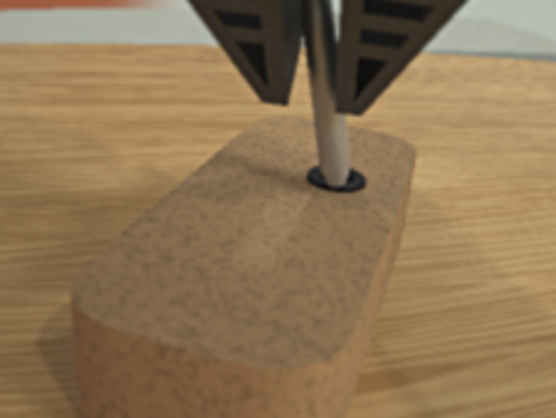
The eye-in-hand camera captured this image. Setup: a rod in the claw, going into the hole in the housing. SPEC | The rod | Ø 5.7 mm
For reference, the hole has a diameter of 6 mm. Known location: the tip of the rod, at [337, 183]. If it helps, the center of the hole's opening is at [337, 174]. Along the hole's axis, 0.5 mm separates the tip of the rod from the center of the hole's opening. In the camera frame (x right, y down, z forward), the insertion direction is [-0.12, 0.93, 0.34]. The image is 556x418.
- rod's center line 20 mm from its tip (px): [324, 75]
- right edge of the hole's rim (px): [352, 176]
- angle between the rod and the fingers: 40°
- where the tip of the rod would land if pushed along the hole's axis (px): [336, 185]
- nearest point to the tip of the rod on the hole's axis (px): [337, 172]
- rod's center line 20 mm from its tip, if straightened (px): [351, 75]

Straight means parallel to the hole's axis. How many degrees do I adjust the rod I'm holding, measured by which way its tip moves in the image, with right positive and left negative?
-13°

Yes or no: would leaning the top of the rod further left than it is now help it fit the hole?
no

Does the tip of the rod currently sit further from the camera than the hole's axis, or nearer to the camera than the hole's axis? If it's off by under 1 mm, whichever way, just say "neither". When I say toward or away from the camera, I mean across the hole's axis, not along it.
nearer

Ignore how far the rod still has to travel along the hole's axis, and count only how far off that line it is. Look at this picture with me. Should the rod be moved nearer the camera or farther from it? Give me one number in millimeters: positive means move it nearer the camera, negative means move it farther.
-5.4 mm
